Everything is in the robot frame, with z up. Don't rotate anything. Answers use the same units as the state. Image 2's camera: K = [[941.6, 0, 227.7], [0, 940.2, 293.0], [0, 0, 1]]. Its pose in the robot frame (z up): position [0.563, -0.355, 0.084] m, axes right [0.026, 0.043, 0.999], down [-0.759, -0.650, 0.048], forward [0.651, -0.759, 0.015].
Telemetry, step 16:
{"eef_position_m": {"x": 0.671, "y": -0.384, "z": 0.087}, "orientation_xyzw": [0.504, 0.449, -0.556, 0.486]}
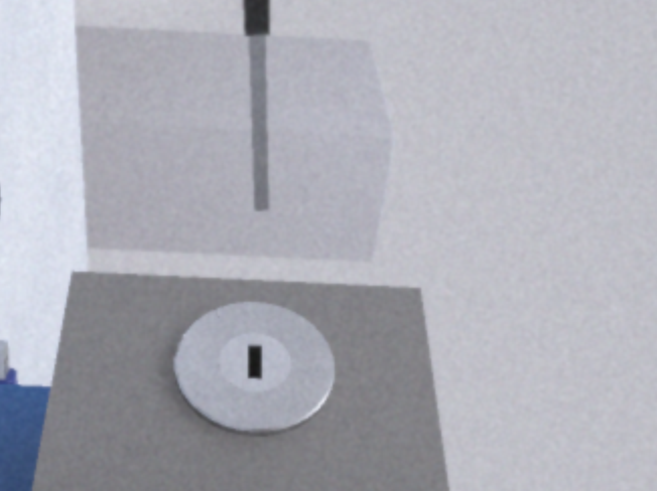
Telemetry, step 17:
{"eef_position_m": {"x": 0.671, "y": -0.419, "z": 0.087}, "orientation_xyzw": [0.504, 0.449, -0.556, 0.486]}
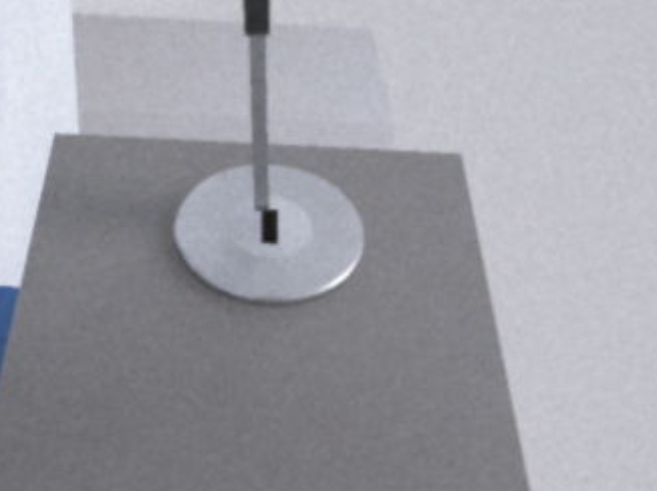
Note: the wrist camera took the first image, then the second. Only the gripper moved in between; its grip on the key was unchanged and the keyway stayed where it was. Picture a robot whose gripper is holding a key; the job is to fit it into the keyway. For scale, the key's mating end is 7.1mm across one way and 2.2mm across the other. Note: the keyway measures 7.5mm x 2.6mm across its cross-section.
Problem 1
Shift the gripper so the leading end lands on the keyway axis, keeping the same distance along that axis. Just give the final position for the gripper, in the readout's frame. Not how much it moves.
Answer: {"x": 0.669, "y": -0.419, "z": 0.088}
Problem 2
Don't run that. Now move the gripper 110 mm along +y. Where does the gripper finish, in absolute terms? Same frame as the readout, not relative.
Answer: {"x": 0.671, "y": -0.309, "z": 0.087}
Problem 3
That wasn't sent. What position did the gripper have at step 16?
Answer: {"x": 0.671, "y": -0.384, "z": 0.087}
